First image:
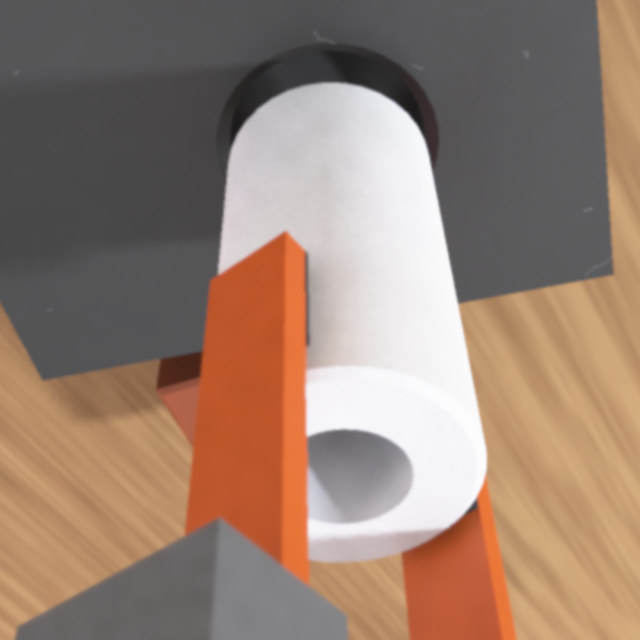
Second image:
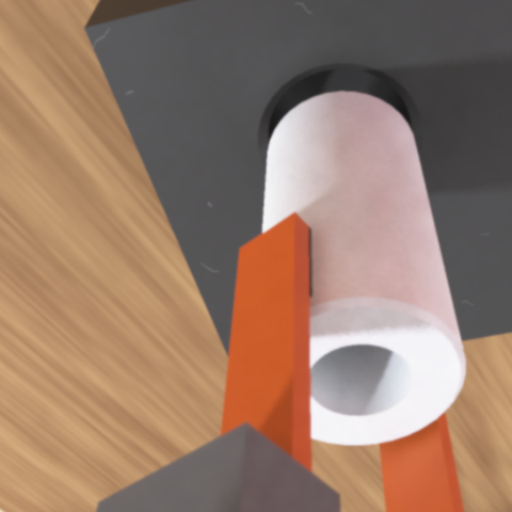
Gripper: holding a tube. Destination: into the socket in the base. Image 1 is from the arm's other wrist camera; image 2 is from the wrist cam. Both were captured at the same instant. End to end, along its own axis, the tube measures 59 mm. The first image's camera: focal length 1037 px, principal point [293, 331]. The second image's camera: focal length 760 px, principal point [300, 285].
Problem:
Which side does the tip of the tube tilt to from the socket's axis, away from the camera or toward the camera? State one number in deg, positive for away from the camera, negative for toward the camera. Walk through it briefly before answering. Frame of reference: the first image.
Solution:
If it were straight, the tube would be seen about 31° from end-on
It's seen about 31° from end-on
Its rear end leans 31 - 31 = 0°
So: 0
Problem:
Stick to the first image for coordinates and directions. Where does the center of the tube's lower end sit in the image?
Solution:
[328, 175]
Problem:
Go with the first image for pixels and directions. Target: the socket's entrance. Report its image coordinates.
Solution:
[327, 148]
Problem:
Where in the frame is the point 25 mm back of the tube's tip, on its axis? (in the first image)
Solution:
[333, 278]
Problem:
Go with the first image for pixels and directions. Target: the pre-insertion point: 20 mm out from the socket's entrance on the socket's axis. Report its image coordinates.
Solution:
[330, 222]
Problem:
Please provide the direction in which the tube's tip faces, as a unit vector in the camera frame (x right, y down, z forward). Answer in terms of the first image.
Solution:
[0.00, -0.64, 0.77]
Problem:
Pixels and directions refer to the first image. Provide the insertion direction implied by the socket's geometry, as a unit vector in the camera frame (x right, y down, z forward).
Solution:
[0.01, -0.64, 0.77]
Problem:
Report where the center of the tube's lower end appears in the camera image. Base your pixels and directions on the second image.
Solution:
[341, 160]
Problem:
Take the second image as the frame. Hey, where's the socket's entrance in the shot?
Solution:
[340, 141]
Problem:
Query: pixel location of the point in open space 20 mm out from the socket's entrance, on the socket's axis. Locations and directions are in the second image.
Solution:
[345, 195]
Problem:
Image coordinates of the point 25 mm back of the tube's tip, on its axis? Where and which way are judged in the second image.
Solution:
[347, 235]
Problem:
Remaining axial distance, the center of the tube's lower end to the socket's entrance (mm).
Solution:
7.6 mm
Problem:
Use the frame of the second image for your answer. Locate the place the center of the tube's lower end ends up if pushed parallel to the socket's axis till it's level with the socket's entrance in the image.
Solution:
[340, 141]
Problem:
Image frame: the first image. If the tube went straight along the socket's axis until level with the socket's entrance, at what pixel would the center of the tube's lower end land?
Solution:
[327, 148]
